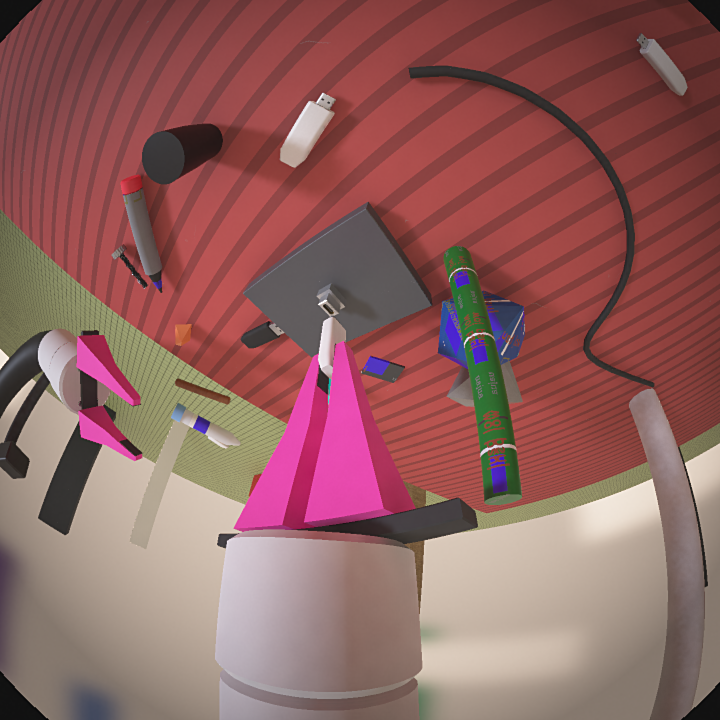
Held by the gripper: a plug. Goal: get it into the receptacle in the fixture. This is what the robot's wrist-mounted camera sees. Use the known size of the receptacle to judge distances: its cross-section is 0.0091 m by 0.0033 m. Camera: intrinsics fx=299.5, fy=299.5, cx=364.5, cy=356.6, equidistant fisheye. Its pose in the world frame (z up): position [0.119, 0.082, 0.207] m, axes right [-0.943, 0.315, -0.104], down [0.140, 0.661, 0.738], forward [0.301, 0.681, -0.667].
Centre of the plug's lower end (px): (335, 319)
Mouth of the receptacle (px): (328, 309)
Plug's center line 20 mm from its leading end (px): (333, 341)
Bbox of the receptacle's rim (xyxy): [323, 304, 333, 314]
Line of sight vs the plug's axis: 36 degrees
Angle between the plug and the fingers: 0 degrees
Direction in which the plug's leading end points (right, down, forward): [-0.02, -0.68, 0.73]
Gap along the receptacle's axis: 0.7 cm
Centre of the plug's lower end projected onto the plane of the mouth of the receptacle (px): (337, 312)
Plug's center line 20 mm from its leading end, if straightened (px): (329, 343)
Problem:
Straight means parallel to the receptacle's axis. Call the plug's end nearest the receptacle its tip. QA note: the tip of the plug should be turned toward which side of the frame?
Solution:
Right
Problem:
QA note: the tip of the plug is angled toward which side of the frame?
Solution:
Left
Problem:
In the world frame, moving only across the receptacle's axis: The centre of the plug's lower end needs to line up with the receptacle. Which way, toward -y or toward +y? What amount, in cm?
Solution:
-y, 0.4 cm
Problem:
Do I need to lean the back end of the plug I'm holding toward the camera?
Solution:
No.
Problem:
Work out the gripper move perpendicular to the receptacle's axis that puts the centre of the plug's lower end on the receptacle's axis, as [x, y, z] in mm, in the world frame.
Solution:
[4.6, -3.7, 0.0]
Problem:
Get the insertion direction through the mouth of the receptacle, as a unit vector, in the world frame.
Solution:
[0.00, 0.00, -1.00]
